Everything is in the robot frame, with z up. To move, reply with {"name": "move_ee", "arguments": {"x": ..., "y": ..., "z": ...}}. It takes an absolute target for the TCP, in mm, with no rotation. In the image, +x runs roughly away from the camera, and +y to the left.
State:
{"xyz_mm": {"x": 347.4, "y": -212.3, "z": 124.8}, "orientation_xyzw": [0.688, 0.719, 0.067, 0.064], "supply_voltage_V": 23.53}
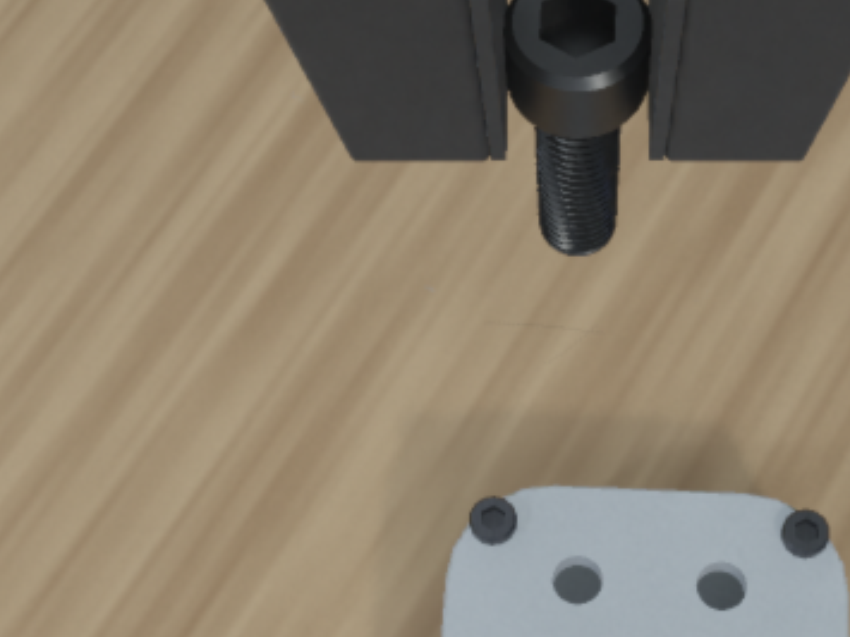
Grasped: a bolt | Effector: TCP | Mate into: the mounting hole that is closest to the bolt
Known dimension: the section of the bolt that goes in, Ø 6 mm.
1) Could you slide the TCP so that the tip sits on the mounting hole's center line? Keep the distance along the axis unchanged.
{"name": "move_ee", "arguments": {"x": 347.3, "y": -212.3, "z": 124.8}}
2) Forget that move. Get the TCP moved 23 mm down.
{"name": "move_ee", "arguments": {"x": 347.4, "y": -212.3, "z": 101.8}}
